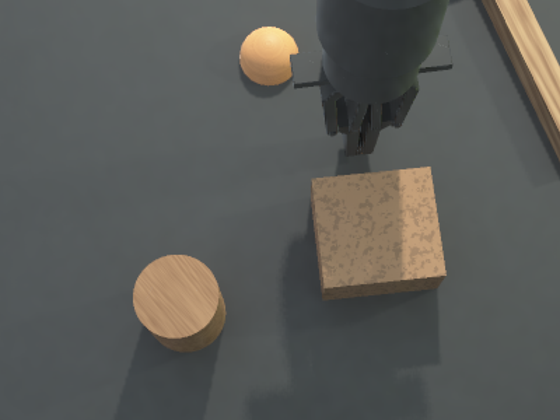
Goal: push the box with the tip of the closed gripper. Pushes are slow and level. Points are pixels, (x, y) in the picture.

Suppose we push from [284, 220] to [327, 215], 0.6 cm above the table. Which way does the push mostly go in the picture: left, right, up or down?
right

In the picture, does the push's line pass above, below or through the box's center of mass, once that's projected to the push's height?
Above it

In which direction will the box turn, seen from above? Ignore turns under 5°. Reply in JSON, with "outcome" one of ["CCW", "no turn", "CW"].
{"outcome": "CW"}
